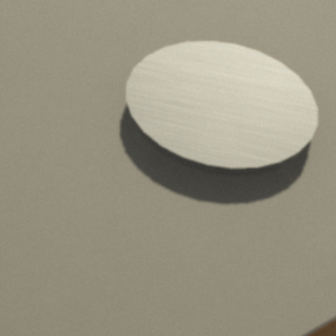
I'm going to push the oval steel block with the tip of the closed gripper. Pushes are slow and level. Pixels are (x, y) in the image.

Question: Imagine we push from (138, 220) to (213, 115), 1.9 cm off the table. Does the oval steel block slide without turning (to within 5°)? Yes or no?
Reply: Yes

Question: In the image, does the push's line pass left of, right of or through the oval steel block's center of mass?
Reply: Through it

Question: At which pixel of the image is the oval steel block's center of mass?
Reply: (221, 109)
